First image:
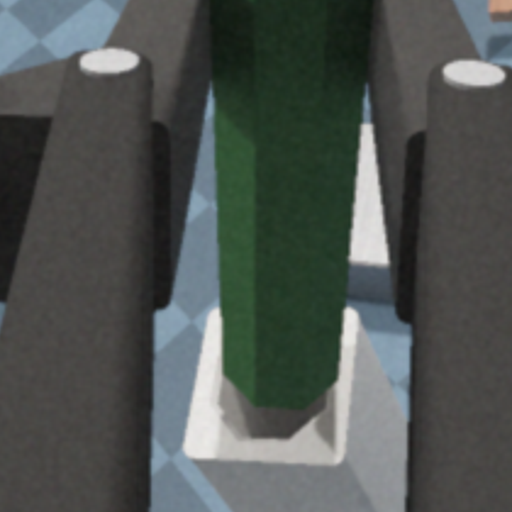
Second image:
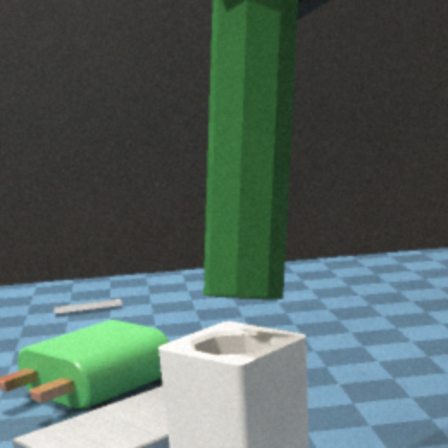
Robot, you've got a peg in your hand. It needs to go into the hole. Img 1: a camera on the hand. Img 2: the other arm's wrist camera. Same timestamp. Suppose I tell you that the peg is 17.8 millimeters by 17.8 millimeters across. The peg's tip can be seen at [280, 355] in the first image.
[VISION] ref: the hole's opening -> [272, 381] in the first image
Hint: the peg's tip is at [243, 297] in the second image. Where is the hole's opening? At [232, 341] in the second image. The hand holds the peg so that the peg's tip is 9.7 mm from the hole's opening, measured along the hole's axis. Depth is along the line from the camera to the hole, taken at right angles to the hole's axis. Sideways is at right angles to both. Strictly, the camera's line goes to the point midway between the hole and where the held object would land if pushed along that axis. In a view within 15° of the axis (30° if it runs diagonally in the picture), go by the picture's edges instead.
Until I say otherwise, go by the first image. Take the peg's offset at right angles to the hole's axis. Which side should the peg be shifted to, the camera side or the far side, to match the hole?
The far side, 2.9 mm.
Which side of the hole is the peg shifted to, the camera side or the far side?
The camera side, 2.9 mm.
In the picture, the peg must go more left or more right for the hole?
More left
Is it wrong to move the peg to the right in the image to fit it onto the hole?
Yes
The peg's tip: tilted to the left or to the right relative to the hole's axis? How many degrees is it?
Left, 16.5°
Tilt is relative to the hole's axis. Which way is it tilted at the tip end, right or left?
left
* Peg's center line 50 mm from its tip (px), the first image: [287, 140]
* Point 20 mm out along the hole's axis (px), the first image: [234, 319]
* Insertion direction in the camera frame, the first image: [0.33, 0.67, 0.66]
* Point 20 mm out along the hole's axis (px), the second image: [227, 255]
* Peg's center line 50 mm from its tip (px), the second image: [252, 67]
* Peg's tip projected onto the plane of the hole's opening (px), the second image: [245, 337]
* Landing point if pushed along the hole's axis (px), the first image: [297, 384]
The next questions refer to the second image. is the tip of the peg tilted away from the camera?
no
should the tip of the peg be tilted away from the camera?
yes
